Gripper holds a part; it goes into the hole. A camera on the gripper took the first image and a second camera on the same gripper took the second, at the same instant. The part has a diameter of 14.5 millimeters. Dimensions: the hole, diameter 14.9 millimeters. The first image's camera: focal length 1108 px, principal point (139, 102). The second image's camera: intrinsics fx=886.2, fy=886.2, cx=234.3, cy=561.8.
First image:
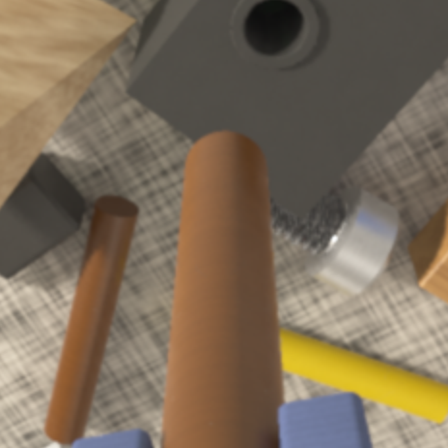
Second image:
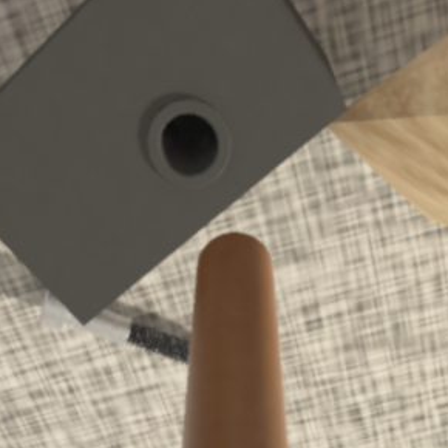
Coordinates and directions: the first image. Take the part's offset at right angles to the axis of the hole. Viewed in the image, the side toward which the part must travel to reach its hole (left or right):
Right
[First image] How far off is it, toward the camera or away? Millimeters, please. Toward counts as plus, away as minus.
-1 mm
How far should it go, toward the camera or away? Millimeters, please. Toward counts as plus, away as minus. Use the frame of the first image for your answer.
+1 mm
